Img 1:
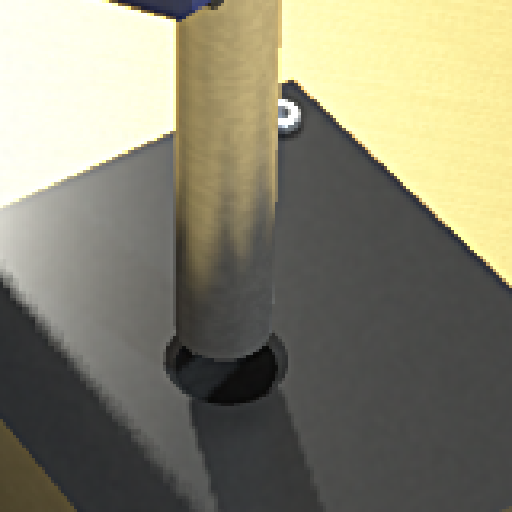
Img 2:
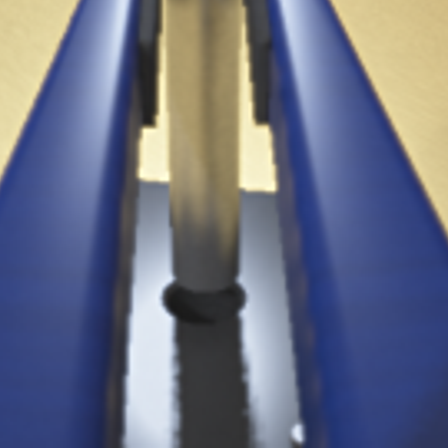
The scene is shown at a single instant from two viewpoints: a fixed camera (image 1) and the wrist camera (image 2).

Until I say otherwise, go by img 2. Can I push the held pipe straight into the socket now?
Yes. It's lined up and straight, so guide it straight in.

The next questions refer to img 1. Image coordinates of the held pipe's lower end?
(223, 324)

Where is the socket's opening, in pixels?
(226, 360)

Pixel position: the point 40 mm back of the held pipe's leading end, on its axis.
(227, 35)

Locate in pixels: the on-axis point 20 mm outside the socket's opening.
(228, 225)

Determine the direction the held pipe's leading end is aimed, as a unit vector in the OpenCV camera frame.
[0.01, 0.74, 0.67]

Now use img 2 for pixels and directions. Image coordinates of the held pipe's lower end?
(205, 271)

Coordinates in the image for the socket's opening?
(203, 297)

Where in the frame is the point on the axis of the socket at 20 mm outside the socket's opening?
(202, 197)

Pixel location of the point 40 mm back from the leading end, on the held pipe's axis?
(203, 45)

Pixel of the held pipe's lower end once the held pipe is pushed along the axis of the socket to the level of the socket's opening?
(206, 298)

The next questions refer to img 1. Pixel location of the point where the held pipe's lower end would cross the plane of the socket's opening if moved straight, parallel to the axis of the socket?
(222, 361)
